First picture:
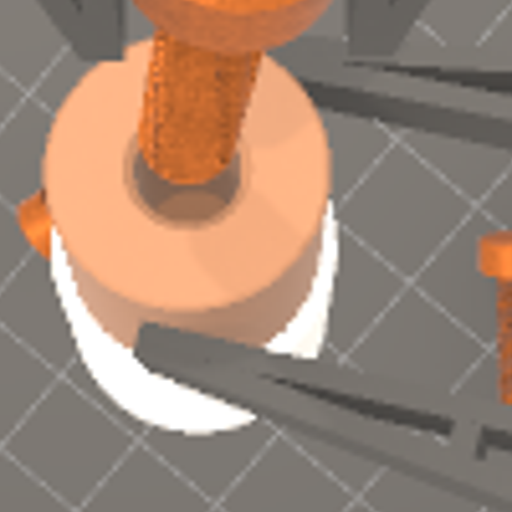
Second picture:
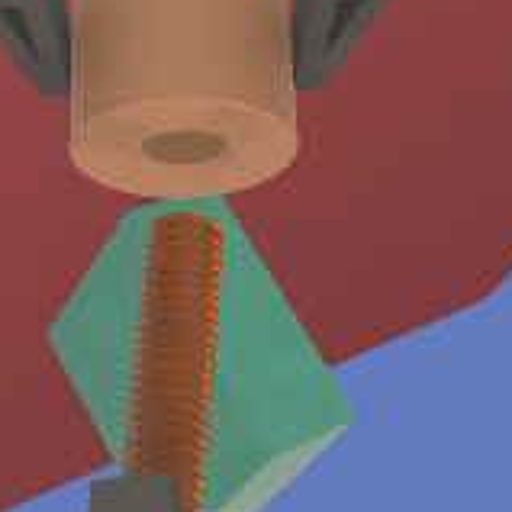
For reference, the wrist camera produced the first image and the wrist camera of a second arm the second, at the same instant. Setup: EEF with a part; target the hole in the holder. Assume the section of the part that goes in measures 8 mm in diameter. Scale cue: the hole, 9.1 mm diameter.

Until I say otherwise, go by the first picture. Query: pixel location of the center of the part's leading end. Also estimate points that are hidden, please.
x=186, y=140
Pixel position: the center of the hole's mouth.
x=187, y=167
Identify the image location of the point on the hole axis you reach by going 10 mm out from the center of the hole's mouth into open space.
x=184, y=134
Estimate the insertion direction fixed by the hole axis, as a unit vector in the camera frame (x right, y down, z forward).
[-0.02, 0.31, 0.95]
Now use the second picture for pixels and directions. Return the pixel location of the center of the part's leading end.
x=186, y=229
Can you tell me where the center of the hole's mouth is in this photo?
x=184, y=153
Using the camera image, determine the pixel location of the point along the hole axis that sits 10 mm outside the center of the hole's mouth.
x=186, y=242
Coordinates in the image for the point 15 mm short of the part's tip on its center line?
x=173, y=368
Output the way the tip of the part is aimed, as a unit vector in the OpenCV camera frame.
[0.06, -0.83, 0.55]
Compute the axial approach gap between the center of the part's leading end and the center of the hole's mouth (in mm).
9
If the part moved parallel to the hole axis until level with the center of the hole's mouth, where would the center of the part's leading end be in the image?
x=184, y=153
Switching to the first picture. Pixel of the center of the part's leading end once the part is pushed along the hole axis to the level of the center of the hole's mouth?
x=189, y=168
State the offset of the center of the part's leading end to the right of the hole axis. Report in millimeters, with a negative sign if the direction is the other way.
0
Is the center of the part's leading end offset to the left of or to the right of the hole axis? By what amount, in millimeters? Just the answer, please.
0 mm
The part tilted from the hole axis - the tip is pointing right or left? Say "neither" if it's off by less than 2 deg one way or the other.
left
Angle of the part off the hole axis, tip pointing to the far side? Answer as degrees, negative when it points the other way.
-4
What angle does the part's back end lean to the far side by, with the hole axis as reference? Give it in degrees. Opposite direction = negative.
+4
